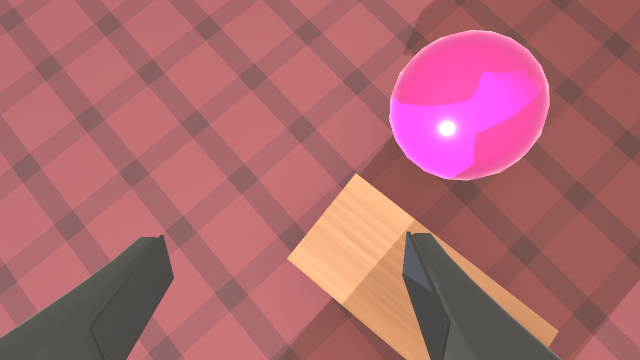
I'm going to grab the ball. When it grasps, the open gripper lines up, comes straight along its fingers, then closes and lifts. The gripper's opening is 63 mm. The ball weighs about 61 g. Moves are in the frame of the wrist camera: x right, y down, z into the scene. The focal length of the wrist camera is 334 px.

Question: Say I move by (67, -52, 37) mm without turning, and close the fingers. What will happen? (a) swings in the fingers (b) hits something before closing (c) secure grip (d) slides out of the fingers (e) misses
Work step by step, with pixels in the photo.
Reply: Open fingertips: (389, 98) and (556, 95)
Their height above the table: 39 mm
Way in: clear.
The fingers overlap it by 21 mm from their tips.
Width at the pads: 55 mm
Once gripped, the pads press on it about 15° from head-on.
Weight: about 61 g
Center of mass: (462, 108)
The pads can hold that.
Answer: c

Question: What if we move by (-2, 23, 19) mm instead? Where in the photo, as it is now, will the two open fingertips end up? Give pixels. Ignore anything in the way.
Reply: (188, 314) and (382, 312)

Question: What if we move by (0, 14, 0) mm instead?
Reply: (169, 309) and (404, 306)
